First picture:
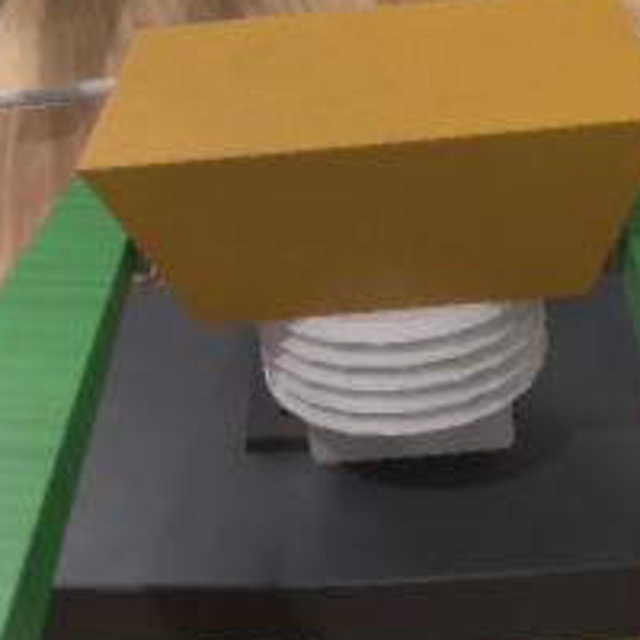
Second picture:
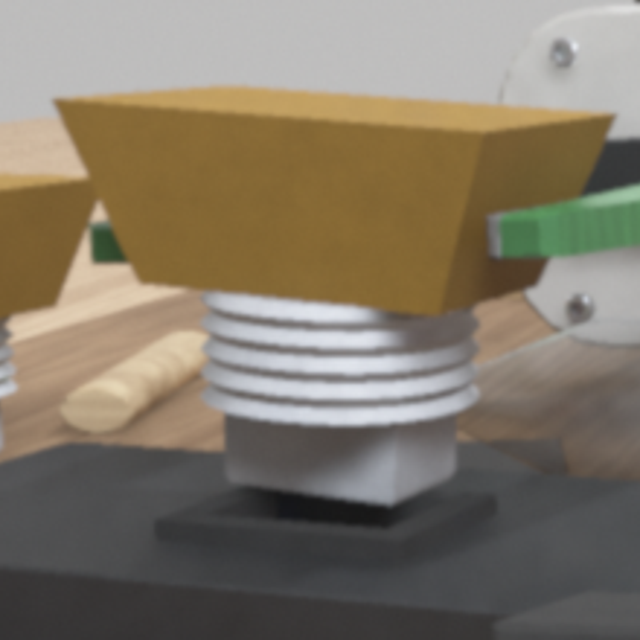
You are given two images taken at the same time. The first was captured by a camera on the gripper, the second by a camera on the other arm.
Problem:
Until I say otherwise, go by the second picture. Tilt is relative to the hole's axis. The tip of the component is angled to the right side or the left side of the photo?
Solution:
It is angled to the left side.
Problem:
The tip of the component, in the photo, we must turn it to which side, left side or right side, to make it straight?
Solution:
right
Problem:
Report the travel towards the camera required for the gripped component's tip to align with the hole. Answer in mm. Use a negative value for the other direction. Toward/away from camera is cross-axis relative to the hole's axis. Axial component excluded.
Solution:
10.9
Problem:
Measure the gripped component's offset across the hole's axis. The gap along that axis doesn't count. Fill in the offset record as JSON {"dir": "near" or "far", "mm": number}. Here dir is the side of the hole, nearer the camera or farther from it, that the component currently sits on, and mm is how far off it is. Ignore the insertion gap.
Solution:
{"dir": "far", "mm": 10.9}
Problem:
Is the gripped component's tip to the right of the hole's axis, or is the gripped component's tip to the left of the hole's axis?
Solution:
right
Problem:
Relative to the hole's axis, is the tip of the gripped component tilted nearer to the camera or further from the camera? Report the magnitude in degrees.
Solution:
further, 2°
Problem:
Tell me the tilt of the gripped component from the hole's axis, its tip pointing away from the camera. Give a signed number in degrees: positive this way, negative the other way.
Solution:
2
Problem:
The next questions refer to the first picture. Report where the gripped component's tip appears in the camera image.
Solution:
(412, 417)
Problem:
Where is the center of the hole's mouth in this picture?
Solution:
(376, 373)
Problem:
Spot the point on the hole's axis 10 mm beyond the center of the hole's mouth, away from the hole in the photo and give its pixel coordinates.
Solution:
(372, 309)
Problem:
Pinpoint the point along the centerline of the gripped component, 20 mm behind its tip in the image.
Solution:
(396, 279)
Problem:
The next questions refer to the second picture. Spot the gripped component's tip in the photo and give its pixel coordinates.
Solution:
(341, 480)
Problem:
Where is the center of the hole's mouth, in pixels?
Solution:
(329, 506)
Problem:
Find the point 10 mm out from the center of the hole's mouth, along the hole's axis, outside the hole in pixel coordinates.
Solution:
(326, 423)
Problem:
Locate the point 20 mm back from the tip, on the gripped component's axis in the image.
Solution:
(342, 320)
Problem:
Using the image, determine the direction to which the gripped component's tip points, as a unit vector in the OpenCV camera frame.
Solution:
[-0.05, 0.98, 0.18]
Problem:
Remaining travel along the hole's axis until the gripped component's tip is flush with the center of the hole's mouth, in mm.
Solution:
0.7 mm
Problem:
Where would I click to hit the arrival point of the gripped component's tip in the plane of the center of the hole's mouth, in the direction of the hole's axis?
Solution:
(341, 486)
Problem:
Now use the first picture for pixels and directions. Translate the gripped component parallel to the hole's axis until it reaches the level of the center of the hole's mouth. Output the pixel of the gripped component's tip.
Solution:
(412, 422)
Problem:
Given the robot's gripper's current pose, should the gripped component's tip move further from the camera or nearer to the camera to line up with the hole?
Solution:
further
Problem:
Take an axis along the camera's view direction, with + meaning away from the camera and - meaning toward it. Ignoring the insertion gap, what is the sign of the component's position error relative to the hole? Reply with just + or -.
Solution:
-
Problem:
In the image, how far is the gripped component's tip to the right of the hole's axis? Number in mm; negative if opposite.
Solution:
4.2
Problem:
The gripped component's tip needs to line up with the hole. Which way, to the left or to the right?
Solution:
left
